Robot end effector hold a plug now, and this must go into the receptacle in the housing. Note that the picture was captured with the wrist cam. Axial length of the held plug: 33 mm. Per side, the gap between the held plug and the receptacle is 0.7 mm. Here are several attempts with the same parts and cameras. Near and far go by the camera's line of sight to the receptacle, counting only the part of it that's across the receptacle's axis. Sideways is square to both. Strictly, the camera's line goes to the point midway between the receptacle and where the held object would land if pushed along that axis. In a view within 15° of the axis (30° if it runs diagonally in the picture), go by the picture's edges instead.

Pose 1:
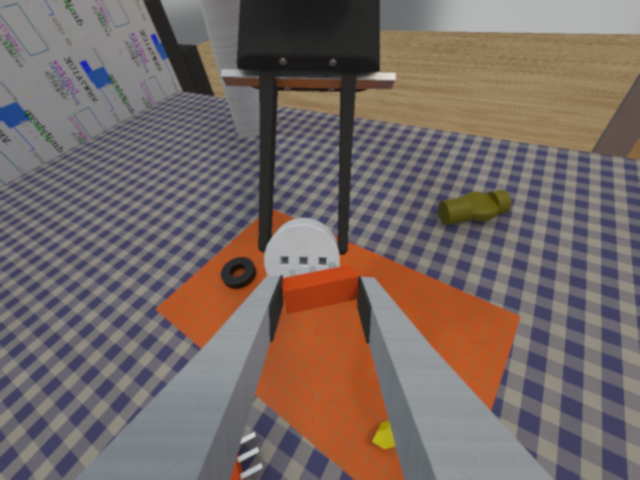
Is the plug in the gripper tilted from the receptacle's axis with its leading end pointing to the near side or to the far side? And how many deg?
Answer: Near side, 2°

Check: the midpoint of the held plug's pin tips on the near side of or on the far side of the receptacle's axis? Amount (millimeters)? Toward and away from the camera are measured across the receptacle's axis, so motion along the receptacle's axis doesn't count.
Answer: Far side, 0.5 mm

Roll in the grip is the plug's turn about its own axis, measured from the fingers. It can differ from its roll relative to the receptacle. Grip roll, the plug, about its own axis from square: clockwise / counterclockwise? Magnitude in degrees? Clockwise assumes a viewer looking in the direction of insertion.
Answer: Counterclockwise, 8°

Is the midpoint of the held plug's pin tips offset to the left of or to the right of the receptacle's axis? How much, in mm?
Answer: Right, 6.0 mm

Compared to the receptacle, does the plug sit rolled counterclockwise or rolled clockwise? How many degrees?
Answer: Counterclockwise, 9°
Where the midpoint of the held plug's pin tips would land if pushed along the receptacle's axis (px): [312, 263]

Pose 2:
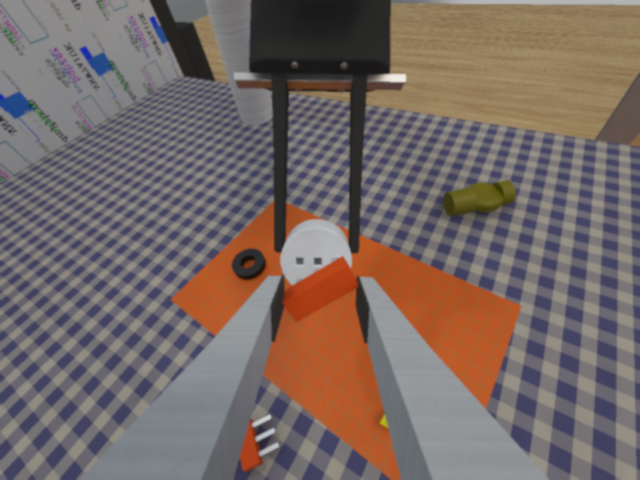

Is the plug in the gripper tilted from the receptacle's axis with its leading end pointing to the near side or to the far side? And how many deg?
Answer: Far side, 3°

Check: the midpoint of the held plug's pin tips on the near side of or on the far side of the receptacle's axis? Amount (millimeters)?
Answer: Near side, 2.0 mm

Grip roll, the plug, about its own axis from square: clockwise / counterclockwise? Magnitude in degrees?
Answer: Counterclockwise, 31°

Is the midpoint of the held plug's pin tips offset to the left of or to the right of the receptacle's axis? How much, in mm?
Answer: 0.0 mm

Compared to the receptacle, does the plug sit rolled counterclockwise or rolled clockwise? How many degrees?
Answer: Counterclockwise, 31°
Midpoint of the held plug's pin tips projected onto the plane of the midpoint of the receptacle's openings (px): [317, 259]

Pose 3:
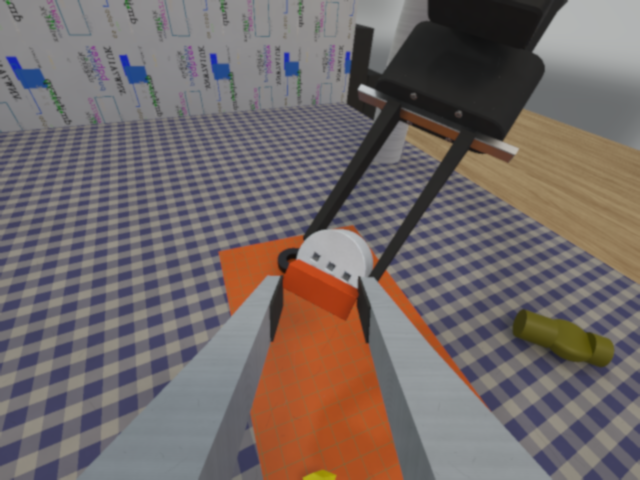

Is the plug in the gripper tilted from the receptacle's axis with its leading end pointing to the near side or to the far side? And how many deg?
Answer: Far side, 6°

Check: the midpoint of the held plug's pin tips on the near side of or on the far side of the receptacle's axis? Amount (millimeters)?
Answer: Near side, 3.0 mm

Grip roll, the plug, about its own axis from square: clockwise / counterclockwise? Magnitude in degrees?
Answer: Clockwise, 23°

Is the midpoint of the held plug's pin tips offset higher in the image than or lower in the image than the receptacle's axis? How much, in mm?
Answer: Lower, 5.9 mm

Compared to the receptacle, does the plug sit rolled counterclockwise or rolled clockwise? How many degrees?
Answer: Counterclockwise, 4°
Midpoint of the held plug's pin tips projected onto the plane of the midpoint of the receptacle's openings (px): [337, 273]

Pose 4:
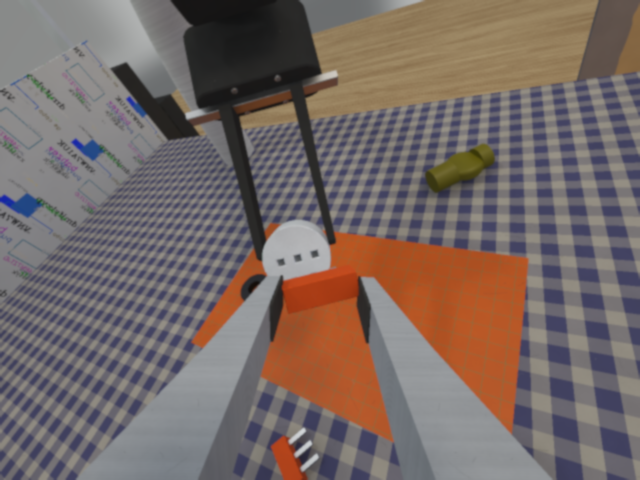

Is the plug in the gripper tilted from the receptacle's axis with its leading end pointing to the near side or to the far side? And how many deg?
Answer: Far side, 6°

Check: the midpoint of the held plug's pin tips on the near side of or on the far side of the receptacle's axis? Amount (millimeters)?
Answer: 0.0 mm

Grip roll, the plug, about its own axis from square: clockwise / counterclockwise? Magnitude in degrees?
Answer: Counterclockwise, 13°

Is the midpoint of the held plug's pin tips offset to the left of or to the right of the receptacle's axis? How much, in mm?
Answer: Right, 11.9 mm

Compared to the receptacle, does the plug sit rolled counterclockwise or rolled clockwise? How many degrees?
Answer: Clockwise, 3°
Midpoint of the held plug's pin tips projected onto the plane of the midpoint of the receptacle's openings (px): [314, 261]

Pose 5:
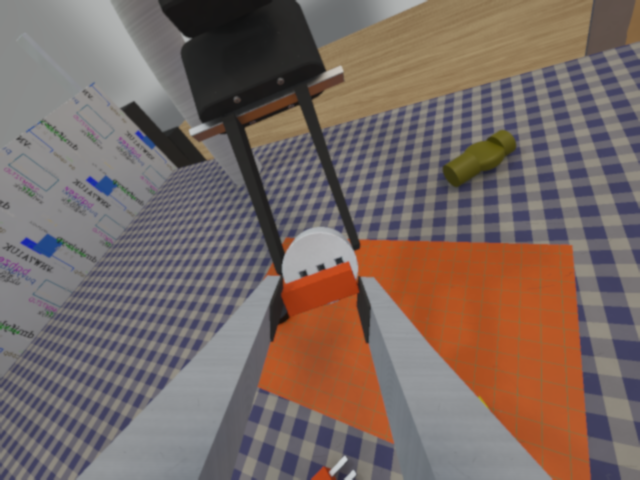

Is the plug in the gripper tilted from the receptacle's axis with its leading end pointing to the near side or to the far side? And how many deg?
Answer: 0°

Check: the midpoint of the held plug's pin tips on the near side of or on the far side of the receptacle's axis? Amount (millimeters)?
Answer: Far side, 0.6 mm

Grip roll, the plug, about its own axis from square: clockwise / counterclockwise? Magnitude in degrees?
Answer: Counterclockwise, 22°

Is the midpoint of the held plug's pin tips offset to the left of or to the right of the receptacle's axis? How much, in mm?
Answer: Right, 0.2 mm

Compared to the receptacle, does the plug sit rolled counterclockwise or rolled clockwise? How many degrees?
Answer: 0°
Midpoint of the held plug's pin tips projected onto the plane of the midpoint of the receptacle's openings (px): [321, 269]

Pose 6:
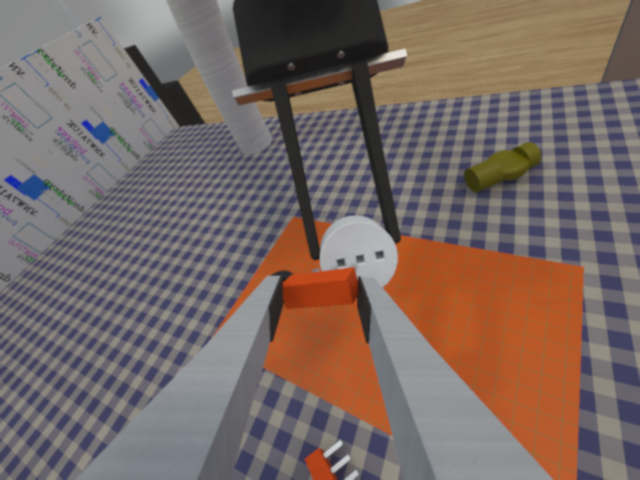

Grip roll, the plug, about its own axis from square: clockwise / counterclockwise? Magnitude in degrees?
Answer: Counterclockwise, 17°

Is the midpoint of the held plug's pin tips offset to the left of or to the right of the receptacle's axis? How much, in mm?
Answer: Left, 16.1 mm

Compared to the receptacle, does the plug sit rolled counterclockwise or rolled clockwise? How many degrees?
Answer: Counterclockwise, 3°
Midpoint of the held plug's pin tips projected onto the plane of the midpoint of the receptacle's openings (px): [334, 264]

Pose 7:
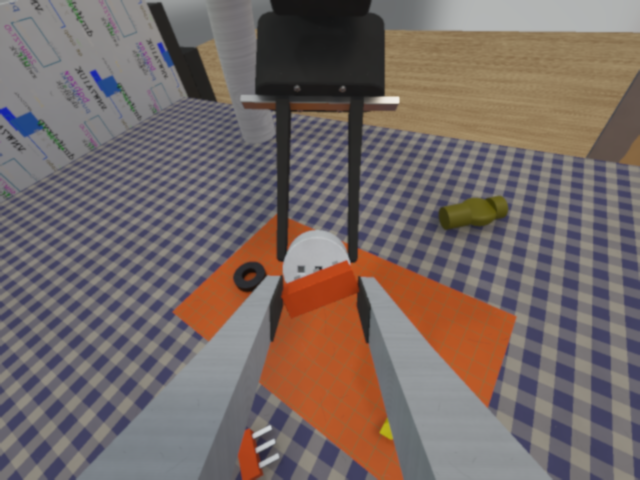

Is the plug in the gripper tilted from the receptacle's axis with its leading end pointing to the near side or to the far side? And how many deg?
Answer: 0°

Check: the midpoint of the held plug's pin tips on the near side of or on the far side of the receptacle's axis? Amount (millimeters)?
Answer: Near side, 9.4 mm

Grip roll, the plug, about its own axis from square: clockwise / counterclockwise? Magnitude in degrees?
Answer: Counterclockwise, 22°

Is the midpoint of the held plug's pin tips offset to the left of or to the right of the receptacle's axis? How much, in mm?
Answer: Left, 1.0 mm

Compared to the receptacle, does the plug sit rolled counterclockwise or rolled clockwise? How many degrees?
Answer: Counterclockwise, 22°
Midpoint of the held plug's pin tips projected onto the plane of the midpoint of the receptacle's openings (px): [317, 257]

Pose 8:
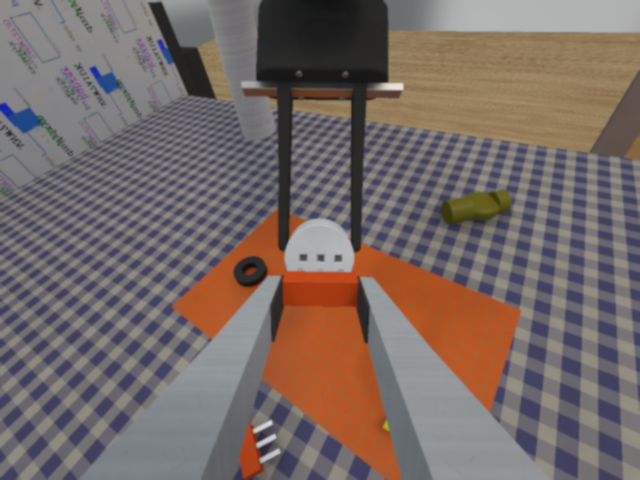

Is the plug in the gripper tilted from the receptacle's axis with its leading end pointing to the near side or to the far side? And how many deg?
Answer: 0°

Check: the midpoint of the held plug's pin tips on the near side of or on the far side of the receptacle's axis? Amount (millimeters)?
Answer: 0.0 mm

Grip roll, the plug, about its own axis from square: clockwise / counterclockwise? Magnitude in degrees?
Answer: 0°

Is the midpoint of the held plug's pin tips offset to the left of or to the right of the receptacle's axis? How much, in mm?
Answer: 0.0 mm

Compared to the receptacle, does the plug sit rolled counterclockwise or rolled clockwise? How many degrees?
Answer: 0°
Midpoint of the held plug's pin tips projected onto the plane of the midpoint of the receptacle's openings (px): [320, 258]
